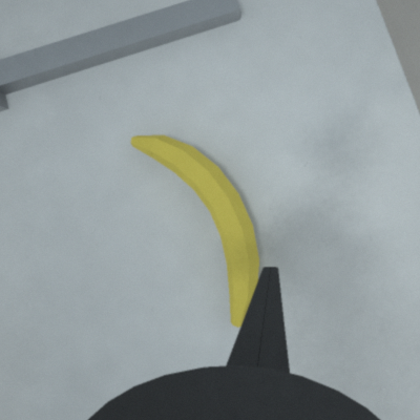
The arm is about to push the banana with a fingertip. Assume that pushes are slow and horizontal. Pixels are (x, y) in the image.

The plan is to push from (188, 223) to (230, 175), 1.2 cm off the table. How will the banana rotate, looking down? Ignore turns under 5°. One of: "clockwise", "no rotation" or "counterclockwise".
clockwise
